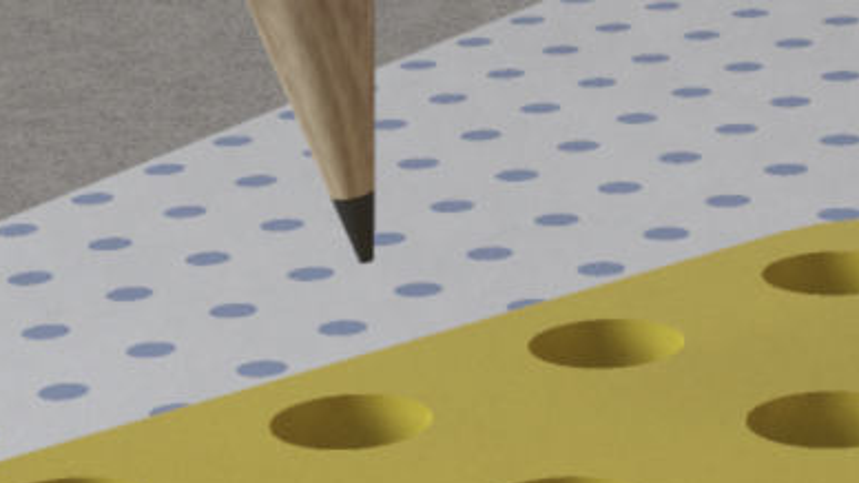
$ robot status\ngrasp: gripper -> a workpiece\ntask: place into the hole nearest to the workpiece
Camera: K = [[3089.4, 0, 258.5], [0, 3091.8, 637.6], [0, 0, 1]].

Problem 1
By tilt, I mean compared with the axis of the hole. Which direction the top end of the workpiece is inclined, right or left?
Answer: It is inclined to the left.
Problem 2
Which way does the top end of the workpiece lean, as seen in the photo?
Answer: Left
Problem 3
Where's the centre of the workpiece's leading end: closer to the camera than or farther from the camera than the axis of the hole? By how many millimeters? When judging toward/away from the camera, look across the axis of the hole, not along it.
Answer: 2.3 mm farther
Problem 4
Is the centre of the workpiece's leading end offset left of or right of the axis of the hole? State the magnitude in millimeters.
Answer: 1.8 mm right
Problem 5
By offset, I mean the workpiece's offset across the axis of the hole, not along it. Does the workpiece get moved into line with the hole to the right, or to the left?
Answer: left
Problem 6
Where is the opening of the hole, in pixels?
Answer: (350, 421)
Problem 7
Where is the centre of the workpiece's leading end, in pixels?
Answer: (366, 261)
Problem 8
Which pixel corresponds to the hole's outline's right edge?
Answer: (432, 416)
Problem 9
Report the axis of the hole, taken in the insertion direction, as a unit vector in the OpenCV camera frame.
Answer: [0.07, 0.91, 0.40]
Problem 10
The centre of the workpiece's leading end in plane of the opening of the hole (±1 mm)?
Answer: No
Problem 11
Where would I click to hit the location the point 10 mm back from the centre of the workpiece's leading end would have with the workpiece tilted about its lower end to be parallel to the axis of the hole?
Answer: (358, 120)
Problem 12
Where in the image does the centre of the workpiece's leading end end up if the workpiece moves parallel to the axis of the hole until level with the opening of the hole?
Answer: (375, 409)
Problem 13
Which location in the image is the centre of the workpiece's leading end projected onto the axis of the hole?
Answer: (341, 272)
